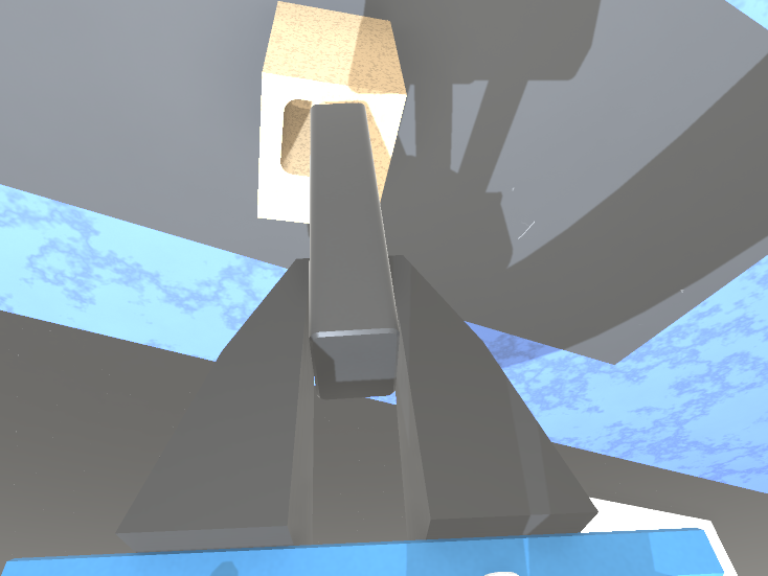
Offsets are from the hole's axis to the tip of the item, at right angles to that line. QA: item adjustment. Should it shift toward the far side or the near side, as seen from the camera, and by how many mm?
Far side, 7.0 mm

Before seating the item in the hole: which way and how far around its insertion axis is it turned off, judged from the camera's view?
counterclockwise 11°

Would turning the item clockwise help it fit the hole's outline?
Yes.

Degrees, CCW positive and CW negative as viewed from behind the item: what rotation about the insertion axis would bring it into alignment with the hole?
-11°

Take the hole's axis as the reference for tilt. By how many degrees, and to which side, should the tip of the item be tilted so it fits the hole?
2° to the right

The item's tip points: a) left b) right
a

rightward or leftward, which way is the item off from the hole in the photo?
rightward

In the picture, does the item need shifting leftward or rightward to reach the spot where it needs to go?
It needs shifting leftward.

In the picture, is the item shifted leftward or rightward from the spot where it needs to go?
It's shifted rightward.
